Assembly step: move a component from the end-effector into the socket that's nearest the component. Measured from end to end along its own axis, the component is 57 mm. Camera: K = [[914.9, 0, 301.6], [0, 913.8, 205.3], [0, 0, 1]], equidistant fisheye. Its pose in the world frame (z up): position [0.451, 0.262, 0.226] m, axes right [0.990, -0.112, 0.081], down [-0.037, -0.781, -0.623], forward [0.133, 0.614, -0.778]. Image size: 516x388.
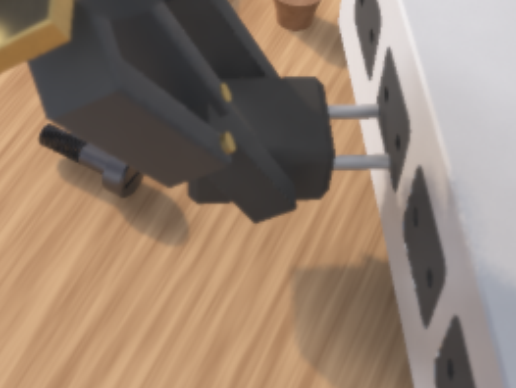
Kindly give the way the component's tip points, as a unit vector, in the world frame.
[1.00, 0.00, 0.00]
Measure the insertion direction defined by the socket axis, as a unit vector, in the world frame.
[1.00, 0.00, 0.00]
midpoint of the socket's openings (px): [391, 118]
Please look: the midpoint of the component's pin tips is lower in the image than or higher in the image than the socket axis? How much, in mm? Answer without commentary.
lower, 4.8 mm
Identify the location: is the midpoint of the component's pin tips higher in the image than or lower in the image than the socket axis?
lower
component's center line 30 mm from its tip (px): [281, 138]
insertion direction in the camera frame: [0.99, -0.04, 0.13]
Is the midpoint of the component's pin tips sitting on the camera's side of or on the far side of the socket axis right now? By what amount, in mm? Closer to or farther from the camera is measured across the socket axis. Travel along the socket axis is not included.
Can't tell exactly from this view: somewhere between 2.0 mm to the camera's side and 8.0 mm to the far side. A closer look or another angle would help.
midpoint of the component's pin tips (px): [384, 135]
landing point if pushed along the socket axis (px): [388, 135]
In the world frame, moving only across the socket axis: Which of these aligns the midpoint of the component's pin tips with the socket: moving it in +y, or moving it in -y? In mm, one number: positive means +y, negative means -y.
0.4
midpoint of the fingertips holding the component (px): [267, 146]
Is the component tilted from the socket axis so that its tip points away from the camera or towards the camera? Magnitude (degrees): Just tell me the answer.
0°
